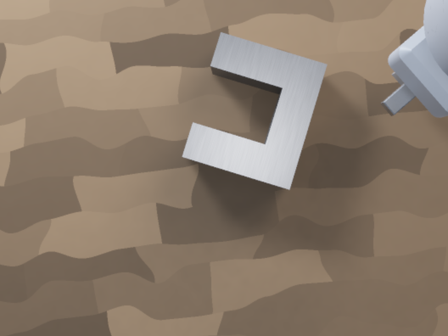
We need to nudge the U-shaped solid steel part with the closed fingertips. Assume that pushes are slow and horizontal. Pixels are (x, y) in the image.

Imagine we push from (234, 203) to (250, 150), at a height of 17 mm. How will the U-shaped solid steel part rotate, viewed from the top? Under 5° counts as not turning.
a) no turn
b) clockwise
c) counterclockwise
a
